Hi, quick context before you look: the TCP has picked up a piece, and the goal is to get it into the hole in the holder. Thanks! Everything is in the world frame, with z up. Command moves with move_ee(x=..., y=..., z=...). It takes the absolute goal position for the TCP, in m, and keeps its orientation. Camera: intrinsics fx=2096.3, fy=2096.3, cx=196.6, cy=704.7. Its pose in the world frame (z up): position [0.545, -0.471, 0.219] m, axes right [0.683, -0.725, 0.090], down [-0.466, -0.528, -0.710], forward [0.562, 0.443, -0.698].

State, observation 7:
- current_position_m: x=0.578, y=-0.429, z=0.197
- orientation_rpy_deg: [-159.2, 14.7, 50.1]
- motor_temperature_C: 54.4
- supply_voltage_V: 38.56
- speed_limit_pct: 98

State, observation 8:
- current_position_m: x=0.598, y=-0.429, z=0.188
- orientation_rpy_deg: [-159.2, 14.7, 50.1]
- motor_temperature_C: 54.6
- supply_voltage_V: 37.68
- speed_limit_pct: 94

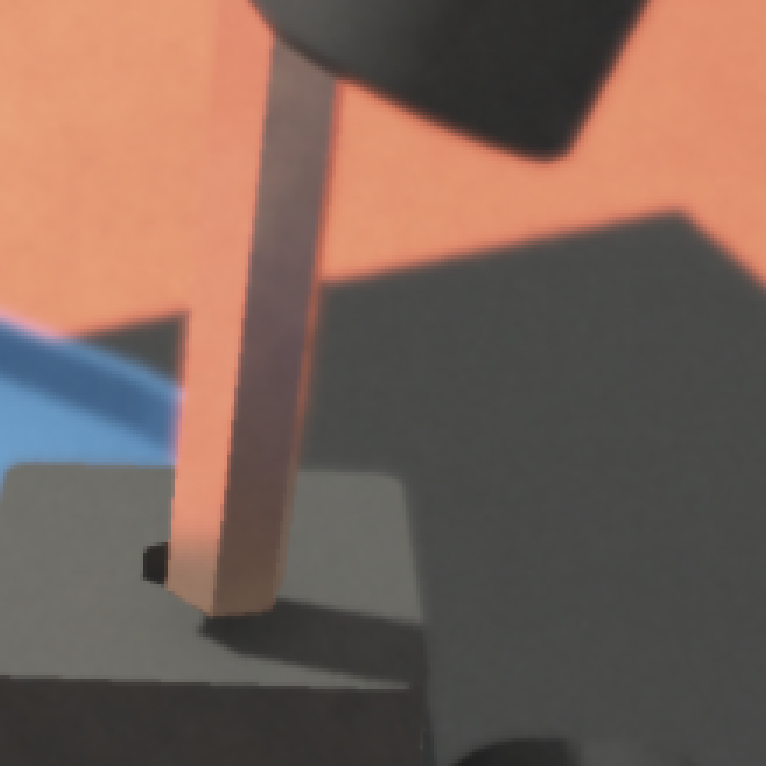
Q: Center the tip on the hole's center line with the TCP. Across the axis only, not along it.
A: move_ee(x=0.601, y=-0.425, z=0.187)
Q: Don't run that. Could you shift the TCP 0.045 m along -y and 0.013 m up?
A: move_ee(x=0.598, y=-0.474, z=0.201)
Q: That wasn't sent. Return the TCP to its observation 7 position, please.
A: move_ee(x=0.578, y=-0.429, z=0.197)
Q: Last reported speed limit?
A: 94%
